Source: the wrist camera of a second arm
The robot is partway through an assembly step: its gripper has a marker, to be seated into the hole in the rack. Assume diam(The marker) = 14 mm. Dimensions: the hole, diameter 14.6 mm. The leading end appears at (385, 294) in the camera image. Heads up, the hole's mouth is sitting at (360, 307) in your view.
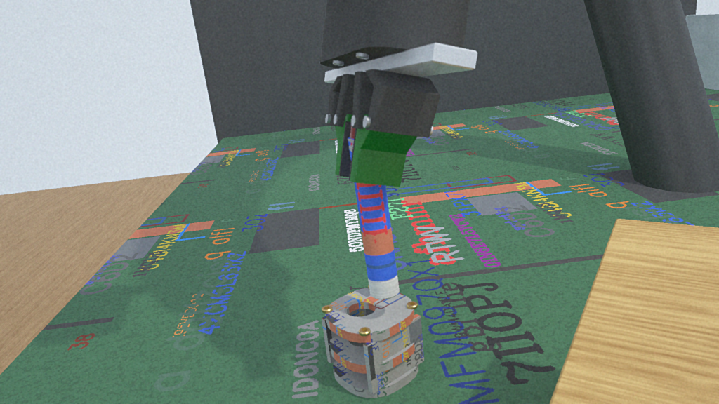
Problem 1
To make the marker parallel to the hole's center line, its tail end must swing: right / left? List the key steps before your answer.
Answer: Leading end at (385, 294)
50 mm back along its center line: (371, 192)
If it were straight, that would be at (375, 195)
The difference has a component of 3.4 px left
At about 2.22 px/mm, that's 3.4 / 2.22 = 1.5 mm
Its tail end leans asin(1.5 / 50) = 2° that way, so its leading end points right
So: Right
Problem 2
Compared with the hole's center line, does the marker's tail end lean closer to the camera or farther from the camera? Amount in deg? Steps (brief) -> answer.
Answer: Leading end at (385, 294)
50 mm back along its center line: (371, 192)
If it were straight, that would be at (375, 195)
The difference has a component of 3.3 px farther from the camera
At about 0.68 px/mm, that's 3.3 / 0.68 = 4.9 mm
Its tail end leans asin(4.9 / 50) = 6° that way, so its leading end points closer to the camera
So: Farther, 6°
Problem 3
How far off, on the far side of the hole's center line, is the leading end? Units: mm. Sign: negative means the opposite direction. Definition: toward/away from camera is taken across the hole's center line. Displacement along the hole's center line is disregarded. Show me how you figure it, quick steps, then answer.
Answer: Leading end at (385, 294), hole at (360, 307)
Gap along the axis ≈ 11.7 mm
Pushed straight in, it lands at (387, 315)
Its miss has a component of 10.6 px closer to the camera
Scale that way ≈ 1.06 px/mm
Offset = 10.6 / 1.06 = 10.0 mm
So: -10.0
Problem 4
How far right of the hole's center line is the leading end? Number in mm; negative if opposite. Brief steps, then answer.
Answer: Leading end at (385, 294), hole at (360, 307)
Gap along the axis ≈ 11.7 mm
Pushed straight in, it lands at (387, 315)
Its miss has a component of 25.3 px right
Scale that way ≈ 2.02 px/mm
Offset = 25.3 / 2.02 = 12.5 mm
So: 12.5
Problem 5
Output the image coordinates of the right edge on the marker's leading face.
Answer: (397, 292)
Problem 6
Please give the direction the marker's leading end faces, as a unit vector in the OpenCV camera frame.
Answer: [0.14, 0.96, 0.22]
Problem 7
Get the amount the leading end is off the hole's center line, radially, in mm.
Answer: 16.0 mm
